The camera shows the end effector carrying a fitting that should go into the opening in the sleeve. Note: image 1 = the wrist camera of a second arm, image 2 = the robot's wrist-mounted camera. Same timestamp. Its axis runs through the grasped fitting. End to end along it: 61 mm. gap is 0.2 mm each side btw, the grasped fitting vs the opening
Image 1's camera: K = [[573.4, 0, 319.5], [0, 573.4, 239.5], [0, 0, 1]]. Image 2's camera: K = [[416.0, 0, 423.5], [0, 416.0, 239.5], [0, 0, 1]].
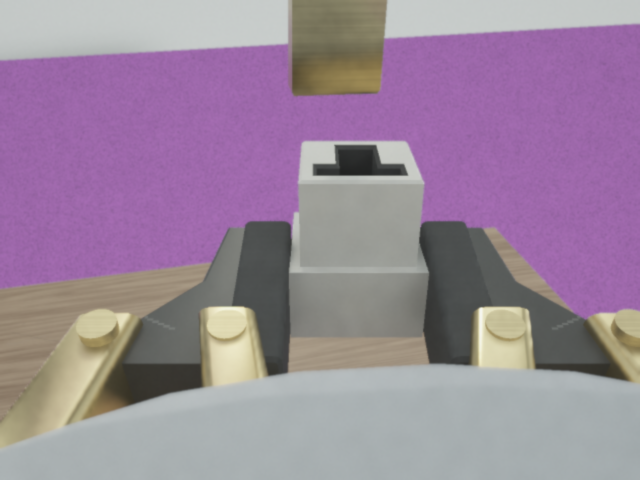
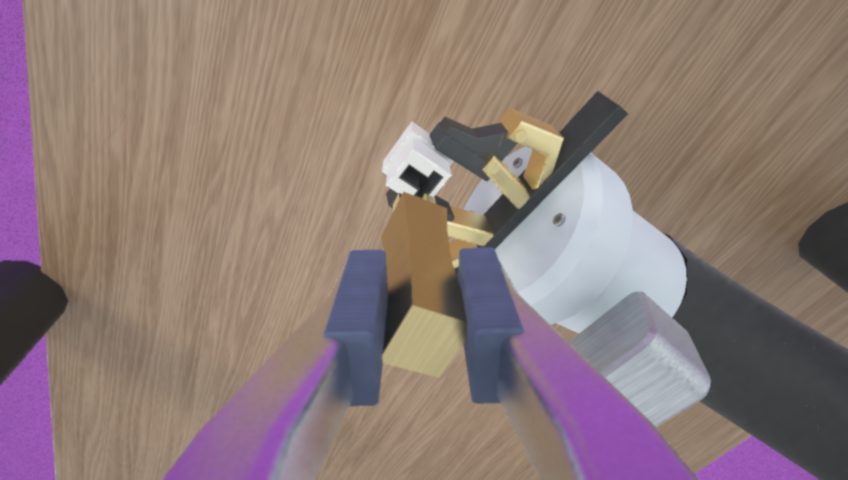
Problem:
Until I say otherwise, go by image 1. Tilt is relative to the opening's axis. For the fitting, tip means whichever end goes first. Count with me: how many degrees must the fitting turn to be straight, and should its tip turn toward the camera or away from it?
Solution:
2 degrees, toward the camera.
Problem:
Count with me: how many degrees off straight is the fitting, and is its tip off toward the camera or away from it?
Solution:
2 degrees, away from the camera.
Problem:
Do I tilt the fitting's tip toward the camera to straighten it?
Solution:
Yes.
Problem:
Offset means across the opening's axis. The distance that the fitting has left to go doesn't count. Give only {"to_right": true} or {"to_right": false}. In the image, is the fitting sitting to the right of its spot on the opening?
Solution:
{"to_right": false}
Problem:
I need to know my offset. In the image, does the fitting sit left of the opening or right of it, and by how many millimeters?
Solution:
Left of it, 4.3 mm
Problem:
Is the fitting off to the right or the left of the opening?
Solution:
It's off to the left.
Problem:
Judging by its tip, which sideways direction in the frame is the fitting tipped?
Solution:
Left
